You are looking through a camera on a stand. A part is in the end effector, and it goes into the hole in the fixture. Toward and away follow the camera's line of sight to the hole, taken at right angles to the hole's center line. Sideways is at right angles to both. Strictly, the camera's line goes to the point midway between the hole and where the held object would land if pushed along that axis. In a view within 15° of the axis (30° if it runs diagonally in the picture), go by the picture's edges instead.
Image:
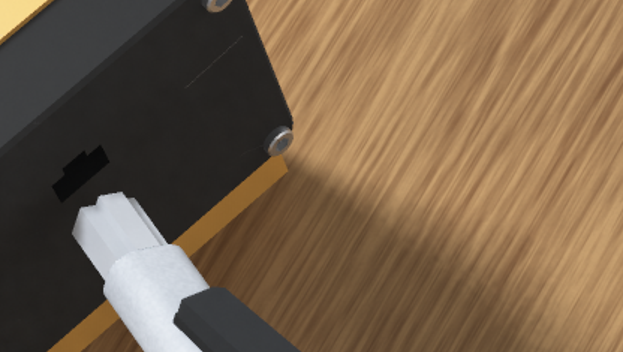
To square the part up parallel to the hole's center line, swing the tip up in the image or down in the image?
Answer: down

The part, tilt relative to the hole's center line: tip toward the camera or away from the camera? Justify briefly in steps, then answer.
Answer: If it were straight, the part would be seen about 60° from end-on
It's seen about 55° from end-on
Its back end leans 60 - 55 = 5° toward the camera, so its tip points away from the camera
=> away

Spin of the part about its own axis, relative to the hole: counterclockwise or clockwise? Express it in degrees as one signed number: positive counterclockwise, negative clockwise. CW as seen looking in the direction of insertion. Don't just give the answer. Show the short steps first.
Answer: Across its tip, its midline runs from [75, 219] to [129, 209]
Matched to the hole, that would run from [75, 231] to [128, 197]
So it's rolled about 35° clockwise
=> -35

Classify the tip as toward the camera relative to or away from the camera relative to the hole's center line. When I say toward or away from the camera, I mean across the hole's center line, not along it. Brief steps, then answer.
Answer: Tip at [102, 214], hole at [80, 173]
Gap along the axis ≈ 10.1 mm
Pushed straight in, it lands at [68, 181]
Its miss has a component of 3.8 px toward the camera
Scale that way ≈ 2.76 px/mm
Offset = 3.8 / 2.76 = 1.4 mm
=> toward

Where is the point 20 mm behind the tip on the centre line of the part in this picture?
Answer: [155, 288]

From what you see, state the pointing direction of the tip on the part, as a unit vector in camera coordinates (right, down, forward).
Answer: [-0.56, -0.69, 0.46]

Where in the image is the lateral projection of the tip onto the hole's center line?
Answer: [115, 207]

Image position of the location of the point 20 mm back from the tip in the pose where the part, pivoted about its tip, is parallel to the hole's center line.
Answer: [171, 281]
